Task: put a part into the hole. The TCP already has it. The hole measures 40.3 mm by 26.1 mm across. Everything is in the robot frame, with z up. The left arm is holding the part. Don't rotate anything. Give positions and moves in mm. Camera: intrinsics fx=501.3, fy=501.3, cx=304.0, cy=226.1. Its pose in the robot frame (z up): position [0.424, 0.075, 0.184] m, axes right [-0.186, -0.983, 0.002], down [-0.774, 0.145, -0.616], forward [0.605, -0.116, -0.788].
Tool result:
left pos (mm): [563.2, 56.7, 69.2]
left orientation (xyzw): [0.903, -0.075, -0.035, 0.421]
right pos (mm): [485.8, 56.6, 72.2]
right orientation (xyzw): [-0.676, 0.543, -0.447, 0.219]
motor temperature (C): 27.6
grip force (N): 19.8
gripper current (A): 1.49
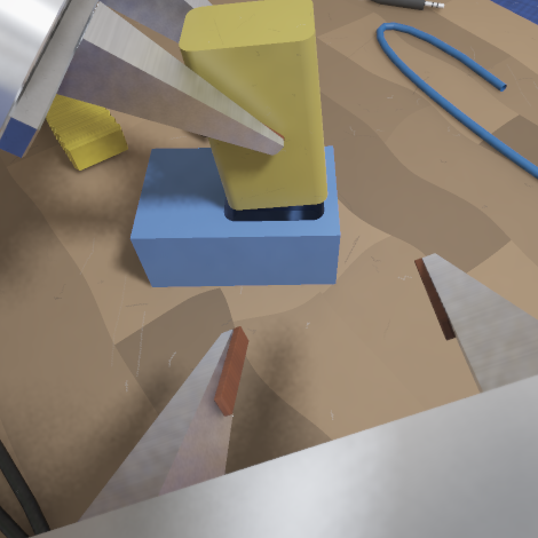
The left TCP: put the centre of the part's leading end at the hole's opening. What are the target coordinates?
[561.5, 58.7, 63.8]

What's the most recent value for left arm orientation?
[0.903, -0.075, -0.035, 0.421]
